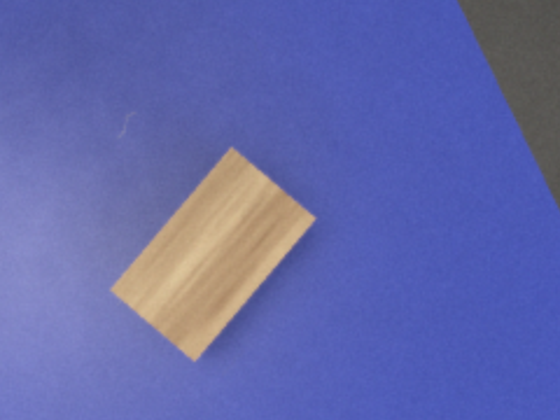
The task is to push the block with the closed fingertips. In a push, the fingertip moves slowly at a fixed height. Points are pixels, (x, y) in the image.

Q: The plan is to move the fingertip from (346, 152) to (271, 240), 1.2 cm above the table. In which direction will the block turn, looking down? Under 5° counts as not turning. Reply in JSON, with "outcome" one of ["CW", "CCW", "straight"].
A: {"outcome": "CW"}
